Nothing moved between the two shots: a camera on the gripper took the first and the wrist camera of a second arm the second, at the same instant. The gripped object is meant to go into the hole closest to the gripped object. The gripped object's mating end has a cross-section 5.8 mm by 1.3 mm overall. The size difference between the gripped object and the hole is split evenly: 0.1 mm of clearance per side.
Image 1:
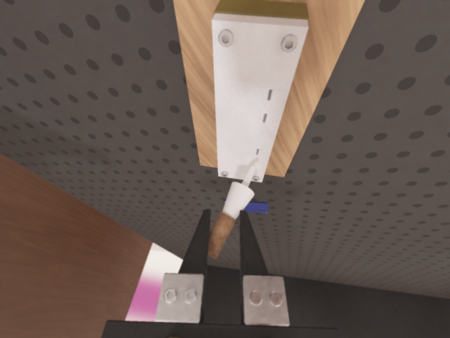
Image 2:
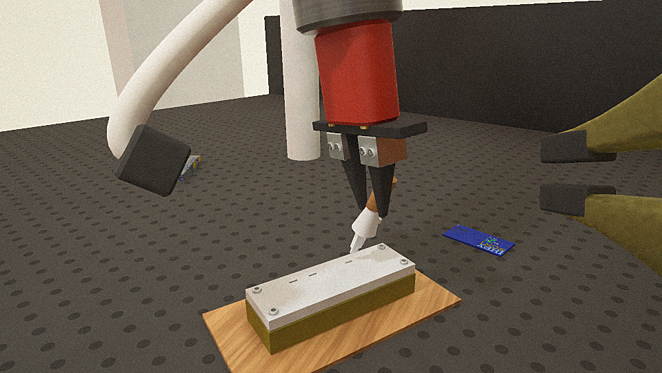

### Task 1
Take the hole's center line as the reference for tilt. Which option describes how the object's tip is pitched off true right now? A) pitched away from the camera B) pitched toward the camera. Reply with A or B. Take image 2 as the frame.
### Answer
A
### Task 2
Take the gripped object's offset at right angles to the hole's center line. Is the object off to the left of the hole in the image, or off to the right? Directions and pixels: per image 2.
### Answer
It's off to the right.
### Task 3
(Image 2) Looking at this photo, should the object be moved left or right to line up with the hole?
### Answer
It should be moved left.
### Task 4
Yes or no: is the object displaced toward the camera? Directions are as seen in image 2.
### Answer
No
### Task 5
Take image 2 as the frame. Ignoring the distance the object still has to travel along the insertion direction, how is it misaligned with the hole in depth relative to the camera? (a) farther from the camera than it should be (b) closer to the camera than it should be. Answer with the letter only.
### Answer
a
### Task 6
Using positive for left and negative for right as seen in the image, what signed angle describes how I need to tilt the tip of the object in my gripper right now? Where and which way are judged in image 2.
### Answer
-19°
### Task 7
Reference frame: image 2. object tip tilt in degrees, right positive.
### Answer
-19
